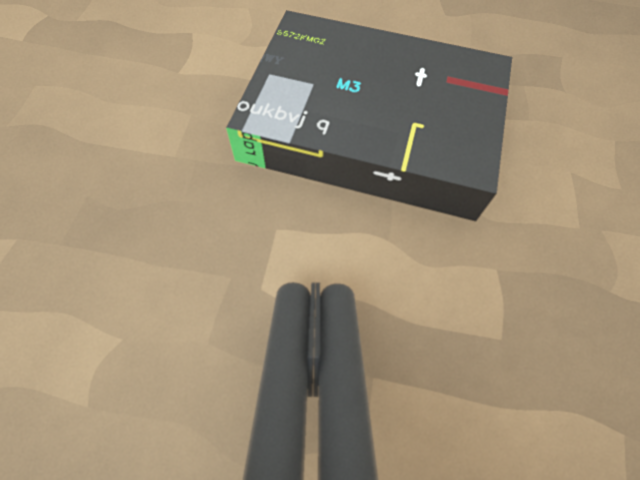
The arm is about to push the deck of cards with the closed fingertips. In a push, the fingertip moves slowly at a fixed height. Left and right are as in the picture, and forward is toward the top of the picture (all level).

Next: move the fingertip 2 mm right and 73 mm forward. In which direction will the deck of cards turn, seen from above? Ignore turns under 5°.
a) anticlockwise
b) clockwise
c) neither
b

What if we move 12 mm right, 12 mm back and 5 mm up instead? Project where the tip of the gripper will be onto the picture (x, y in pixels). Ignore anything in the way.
(363, 338)

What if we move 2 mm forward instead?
(315, 292)
